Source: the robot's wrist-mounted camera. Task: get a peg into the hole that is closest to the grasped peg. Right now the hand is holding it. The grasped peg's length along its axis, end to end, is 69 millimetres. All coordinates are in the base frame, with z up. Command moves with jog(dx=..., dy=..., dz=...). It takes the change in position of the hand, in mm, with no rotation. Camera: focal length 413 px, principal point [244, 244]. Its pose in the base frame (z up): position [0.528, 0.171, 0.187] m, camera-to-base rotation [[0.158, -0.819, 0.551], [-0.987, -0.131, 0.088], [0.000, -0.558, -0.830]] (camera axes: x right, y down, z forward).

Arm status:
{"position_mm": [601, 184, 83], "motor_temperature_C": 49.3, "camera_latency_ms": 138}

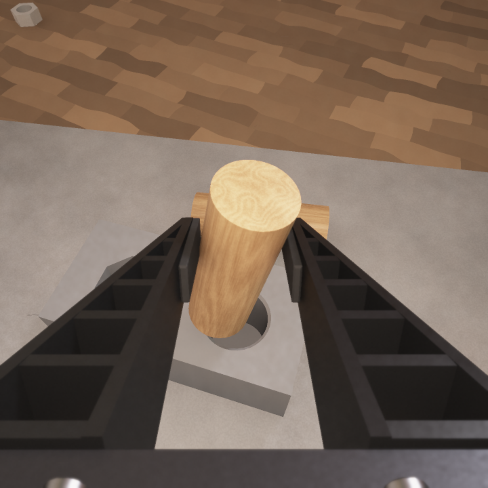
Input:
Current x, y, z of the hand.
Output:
[601, 184, 83]
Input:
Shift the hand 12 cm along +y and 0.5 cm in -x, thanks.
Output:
jog(dx=-5, dy=120, dz=0)
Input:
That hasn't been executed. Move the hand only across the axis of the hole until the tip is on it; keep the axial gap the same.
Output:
jog(dx=0, dy=-7, dz=0)
